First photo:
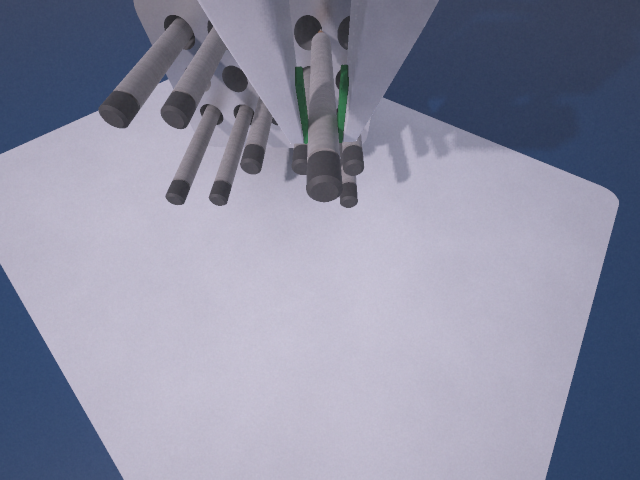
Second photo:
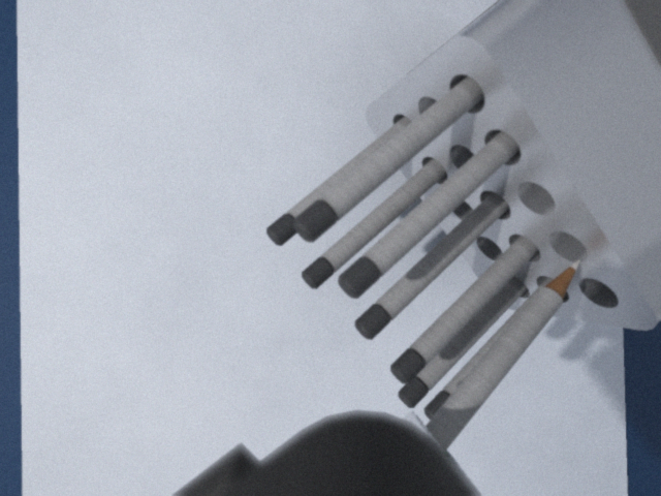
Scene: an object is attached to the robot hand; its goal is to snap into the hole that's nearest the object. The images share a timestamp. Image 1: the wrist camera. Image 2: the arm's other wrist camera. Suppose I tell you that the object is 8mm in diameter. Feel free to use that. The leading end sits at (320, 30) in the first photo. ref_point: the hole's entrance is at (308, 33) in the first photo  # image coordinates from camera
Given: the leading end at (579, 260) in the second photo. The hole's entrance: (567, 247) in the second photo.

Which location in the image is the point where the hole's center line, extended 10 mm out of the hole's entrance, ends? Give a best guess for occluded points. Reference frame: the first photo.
(307, 43)

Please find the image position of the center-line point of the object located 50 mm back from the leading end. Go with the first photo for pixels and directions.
(321, 82)

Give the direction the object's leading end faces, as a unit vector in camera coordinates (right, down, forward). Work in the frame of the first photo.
[-0.01, -0.82, 0.57]

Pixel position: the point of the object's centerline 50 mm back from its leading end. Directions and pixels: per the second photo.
(485, 376)

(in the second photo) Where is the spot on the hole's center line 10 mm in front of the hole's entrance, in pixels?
(548, 267)

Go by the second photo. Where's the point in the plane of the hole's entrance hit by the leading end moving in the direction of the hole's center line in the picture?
(579, 260)

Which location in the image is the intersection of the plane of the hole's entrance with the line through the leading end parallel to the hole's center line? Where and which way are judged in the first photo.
(320, 30)

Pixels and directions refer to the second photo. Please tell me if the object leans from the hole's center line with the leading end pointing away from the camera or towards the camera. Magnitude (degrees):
Away, 1.3°

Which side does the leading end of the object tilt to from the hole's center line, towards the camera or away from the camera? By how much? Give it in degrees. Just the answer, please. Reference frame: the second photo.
Away, 1.3°

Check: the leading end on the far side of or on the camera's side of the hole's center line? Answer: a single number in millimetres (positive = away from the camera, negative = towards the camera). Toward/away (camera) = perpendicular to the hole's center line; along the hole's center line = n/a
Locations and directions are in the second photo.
2

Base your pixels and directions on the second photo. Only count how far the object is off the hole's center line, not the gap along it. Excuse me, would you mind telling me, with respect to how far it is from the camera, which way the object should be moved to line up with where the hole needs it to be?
Nearer the camera

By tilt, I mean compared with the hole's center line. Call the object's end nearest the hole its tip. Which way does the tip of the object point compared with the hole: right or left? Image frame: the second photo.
Left

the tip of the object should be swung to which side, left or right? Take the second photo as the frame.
right

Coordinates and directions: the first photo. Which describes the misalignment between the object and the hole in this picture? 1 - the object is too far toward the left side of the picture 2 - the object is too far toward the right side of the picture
2

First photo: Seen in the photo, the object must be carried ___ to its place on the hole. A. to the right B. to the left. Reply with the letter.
B
